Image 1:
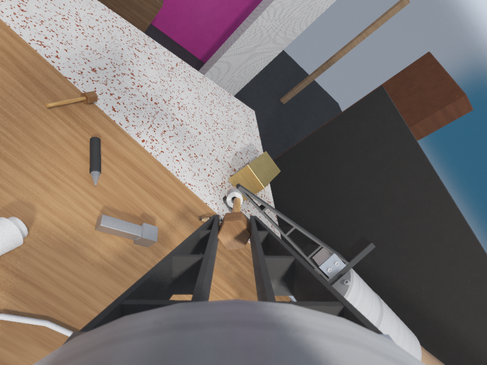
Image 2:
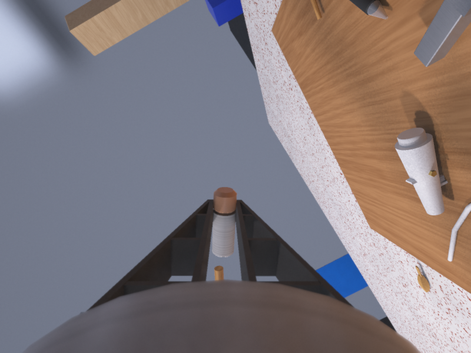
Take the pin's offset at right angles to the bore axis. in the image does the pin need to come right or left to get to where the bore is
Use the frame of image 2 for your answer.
right
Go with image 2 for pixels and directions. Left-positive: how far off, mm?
2 mm
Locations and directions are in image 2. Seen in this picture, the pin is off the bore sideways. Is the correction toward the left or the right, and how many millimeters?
Toward the right, 2 mm
